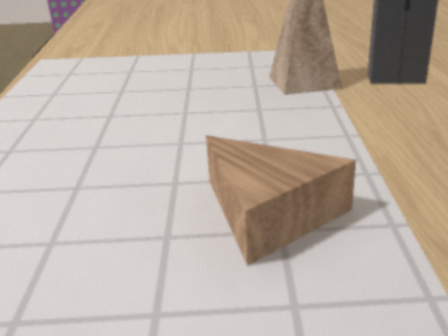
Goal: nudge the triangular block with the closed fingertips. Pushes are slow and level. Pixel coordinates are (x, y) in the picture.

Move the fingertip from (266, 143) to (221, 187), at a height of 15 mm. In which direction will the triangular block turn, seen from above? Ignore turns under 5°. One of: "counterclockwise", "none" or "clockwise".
counterclockwise
